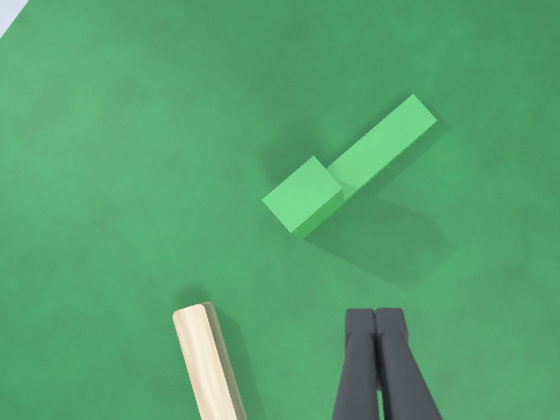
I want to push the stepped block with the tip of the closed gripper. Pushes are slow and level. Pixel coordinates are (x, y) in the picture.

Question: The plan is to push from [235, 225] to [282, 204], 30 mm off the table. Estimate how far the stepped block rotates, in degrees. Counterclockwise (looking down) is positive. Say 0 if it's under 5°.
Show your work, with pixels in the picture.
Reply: In the picture, it goes mostly right.
The center of mass is at [327, 187].
The push's line passes through the center of mass.
Pushing right, through the center of mass, slides it with almost no turn.
Answer: 0
